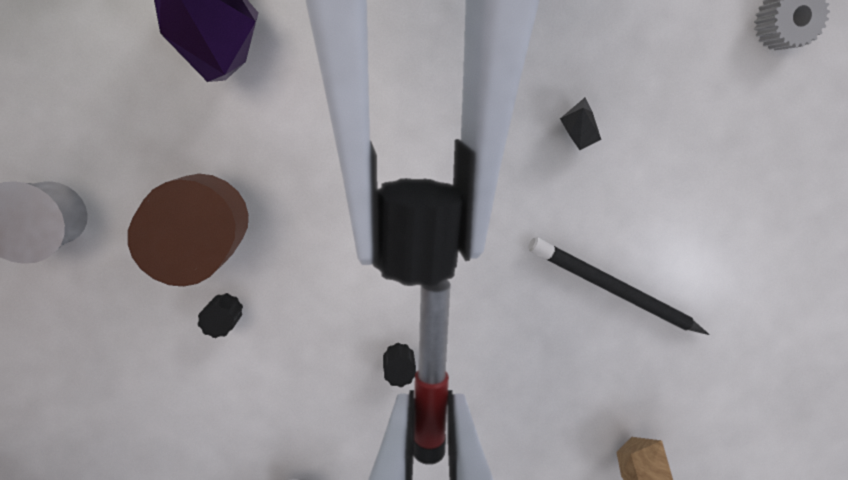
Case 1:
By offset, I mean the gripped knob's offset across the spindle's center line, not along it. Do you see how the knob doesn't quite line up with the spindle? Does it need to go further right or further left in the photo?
It needs to go further right.
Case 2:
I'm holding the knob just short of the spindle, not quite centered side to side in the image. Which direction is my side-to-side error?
Leftward.
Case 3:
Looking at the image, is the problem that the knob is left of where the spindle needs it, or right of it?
It's left of it.
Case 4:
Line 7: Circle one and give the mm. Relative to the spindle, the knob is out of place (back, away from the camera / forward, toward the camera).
Back, away from the camera, 1 mm
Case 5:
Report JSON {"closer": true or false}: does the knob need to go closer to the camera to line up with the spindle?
{"closer": true}
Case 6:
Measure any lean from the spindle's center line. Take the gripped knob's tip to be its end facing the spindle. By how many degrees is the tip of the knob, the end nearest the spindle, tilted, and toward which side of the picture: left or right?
2° to the left
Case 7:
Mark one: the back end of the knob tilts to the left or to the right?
right
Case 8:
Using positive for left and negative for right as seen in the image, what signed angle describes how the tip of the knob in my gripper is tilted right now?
2°
